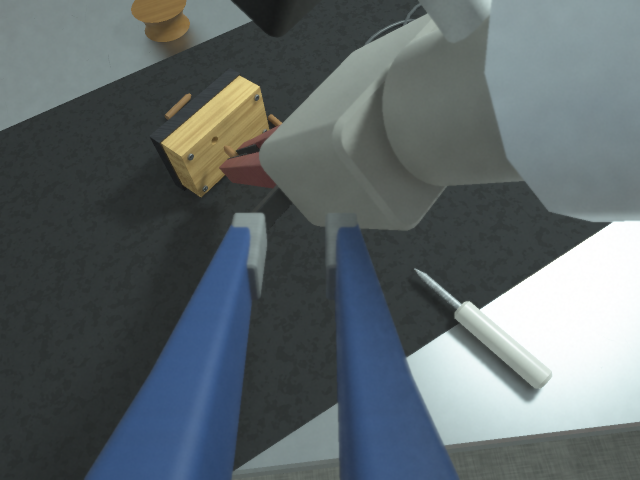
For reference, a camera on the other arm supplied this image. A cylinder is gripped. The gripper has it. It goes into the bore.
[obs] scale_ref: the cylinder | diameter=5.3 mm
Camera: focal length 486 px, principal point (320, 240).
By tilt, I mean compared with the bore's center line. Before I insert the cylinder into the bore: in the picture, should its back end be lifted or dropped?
Lifted
